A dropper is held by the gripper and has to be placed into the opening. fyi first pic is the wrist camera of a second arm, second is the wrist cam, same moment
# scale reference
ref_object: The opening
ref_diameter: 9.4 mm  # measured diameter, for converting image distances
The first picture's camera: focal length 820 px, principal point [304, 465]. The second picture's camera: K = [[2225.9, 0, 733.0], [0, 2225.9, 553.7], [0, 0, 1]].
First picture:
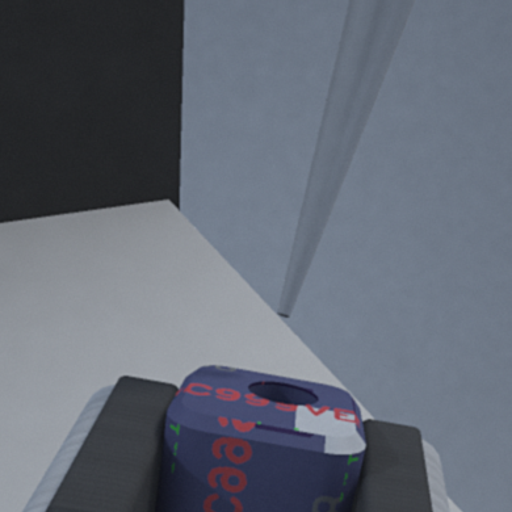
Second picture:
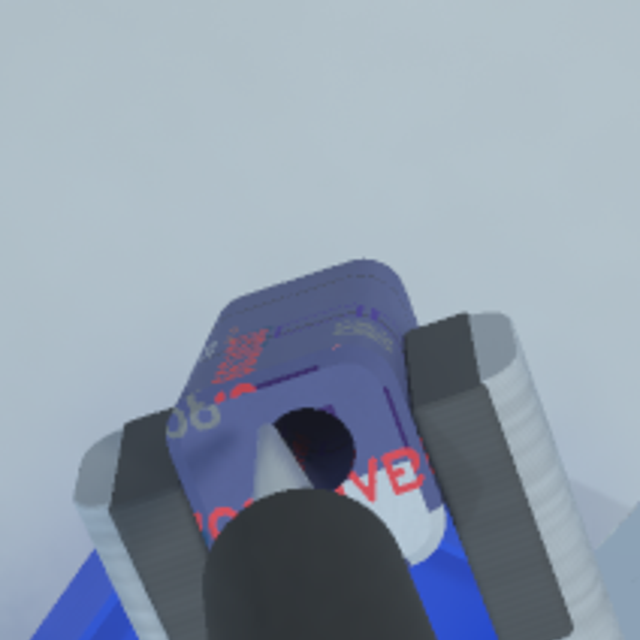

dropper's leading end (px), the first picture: [283, 315]
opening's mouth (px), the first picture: [283, 393]
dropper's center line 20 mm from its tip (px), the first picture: [330, 163]
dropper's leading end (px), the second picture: [267, 432]
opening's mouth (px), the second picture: [309, 452]
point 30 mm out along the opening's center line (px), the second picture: [289, 539]
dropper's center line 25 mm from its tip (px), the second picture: [283, 498]
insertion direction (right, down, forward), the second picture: [-0.12, -0.30, 0.95]
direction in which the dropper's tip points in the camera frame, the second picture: [-0.25, -0.28, 0.93]
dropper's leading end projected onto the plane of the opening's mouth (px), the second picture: [274, 410]
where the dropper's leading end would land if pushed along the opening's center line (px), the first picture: [272, 379]

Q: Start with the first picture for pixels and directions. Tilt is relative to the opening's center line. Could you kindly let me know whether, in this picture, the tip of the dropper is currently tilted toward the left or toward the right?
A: The tip is tilted toward the left.

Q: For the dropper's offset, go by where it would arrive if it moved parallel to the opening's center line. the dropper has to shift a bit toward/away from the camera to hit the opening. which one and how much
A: toward, 5.3 mm

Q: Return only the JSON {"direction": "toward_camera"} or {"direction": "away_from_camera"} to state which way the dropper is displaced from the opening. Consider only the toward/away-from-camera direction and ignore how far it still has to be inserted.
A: {"direction": "away_from_camera"}

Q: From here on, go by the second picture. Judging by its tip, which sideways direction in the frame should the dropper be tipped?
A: Right

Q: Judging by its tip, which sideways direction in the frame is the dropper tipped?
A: Left

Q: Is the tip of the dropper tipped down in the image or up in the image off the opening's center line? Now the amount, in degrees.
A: down, 1 degree
